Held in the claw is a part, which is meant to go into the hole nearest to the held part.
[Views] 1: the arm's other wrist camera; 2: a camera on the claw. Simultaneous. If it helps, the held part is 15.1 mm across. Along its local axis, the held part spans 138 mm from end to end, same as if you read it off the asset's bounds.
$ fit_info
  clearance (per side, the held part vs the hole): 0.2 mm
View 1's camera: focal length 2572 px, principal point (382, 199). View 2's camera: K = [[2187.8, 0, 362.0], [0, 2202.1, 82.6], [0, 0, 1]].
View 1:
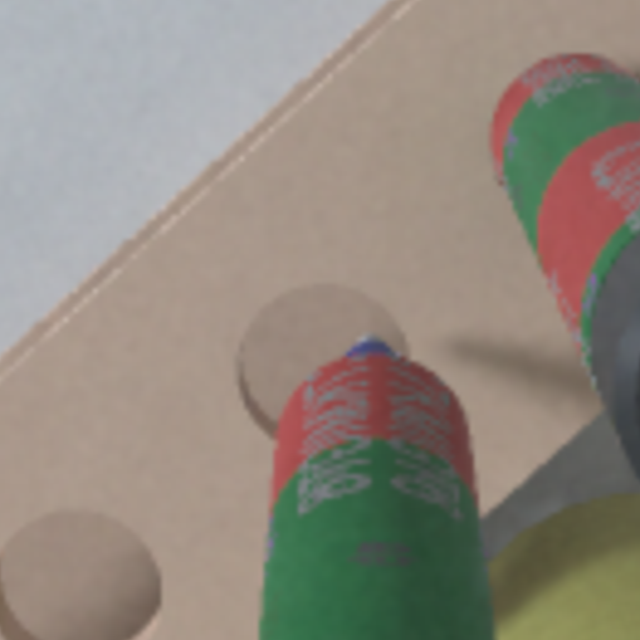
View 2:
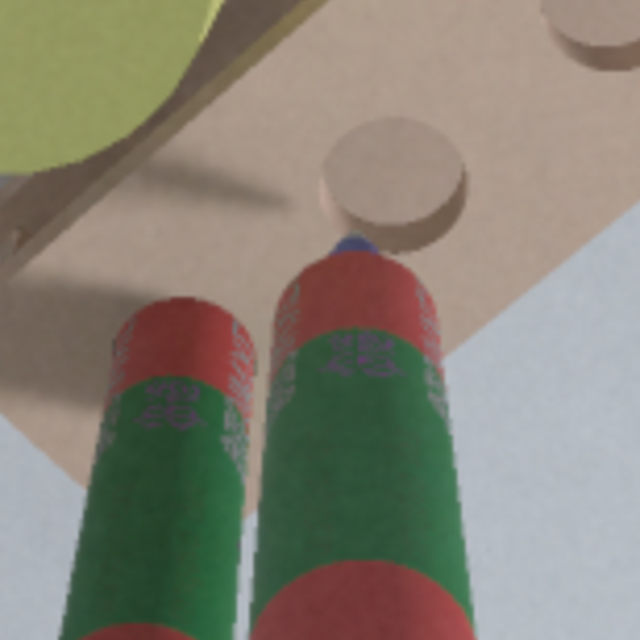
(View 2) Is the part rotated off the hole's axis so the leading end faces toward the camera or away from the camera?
Away

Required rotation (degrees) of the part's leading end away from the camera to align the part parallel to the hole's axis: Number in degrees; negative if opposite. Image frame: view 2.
-7

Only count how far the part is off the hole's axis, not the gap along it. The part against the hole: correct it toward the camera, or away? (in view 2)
toward the camera
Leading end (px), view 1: (371, 341)
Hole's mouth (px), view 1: (324, 369)
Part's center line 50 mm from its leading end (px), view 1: (375, 564)
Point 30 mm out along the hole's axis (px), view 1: (318, 445)
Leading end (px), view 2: (353, 236)
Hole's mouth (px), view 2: (393, 186)
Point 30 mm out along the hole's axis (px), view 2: (401, 323)
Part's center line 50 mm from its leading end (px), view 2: (357, 435)
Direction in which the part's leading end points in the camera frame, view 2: [-0.01, -0.25, 0.97]
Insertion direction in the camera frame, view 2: [-0.01, -0.37, 0.93]
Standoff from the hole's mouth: 4.7 mm
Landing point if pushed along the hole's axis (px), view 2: (353, 217)
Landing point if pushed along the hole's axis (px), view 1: (370, 331)
